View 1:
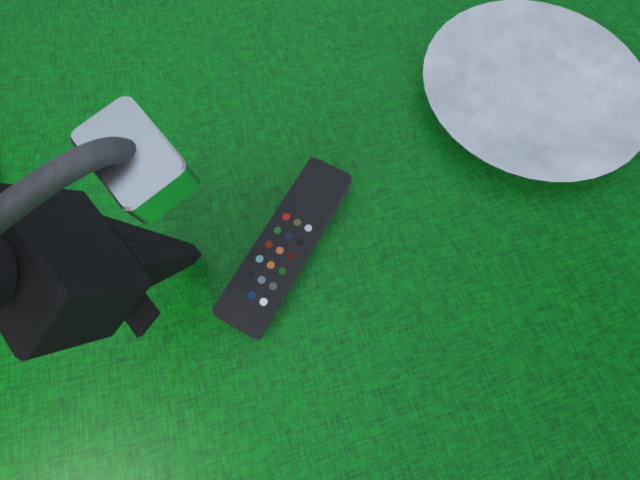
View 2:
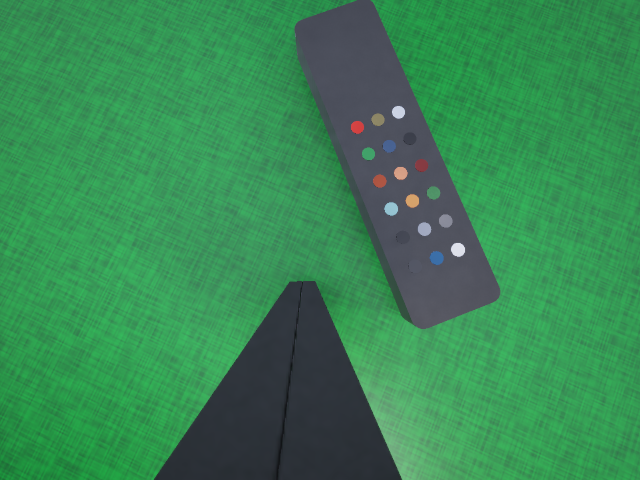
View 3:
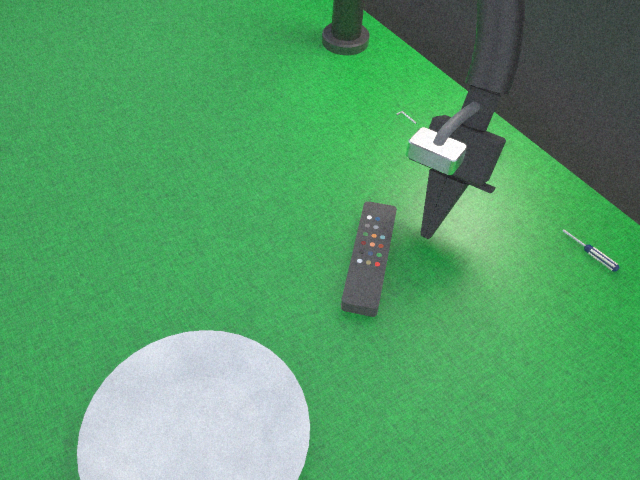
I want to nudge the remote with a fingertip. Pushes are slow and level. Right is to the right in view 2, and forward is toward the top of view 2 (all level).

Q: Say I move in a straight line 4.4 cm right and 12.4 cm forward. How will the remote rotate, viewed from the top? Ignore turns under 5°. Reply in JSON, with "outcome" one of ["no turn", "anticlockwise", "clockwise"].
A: {"outcome": "clockwise"}

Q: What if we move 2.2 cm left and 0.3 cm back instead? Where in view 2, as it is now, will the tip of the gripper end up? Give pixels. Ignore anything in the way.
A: (263, 296)
